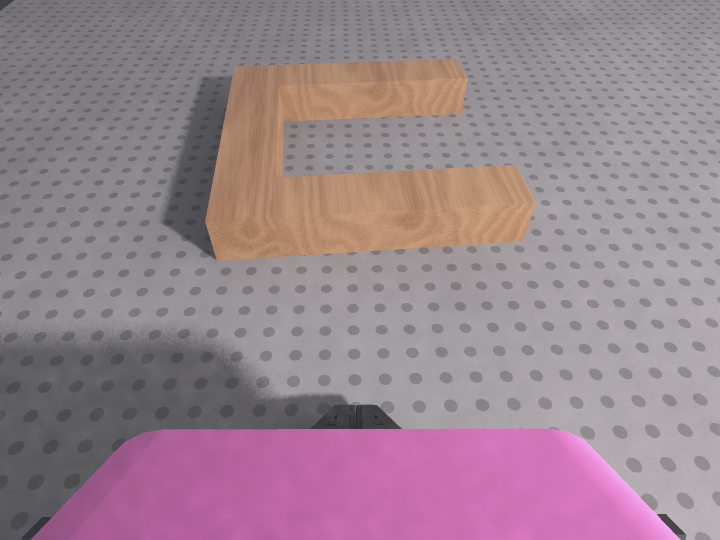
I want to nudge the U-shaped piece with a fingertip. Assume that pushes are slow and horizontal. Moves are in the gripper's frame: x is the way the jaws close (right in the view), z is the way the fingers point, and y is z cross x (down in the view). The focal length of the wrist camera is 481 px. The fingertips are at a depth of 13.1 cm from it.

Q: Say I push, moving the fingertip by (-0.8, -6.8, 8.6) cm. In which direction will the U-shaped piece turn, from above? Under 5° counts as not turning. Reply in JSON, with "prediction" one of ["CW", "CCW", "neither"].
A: {"prediction": "neither"}

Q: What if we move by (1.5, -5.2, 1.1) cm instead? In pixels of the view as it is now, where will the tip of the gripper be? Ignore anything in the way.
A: (411, 220)
